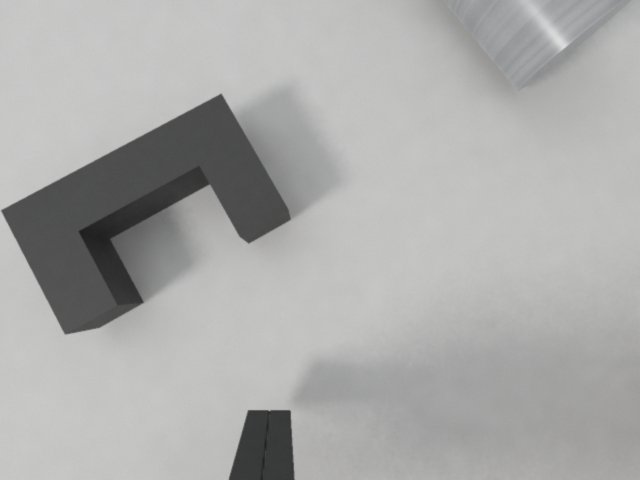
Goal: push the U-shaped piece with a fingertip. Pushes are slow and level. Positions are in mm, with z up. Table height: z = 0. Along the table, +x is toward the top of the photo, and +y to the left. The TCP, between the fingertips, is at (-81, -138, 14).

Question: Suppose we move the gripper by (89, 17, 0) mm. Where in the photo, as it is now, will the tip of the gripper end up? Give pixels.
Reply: (219, 122)

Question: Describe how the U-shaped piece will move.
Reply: It slides, and turns counterclockwise by about 45° (seen from above).
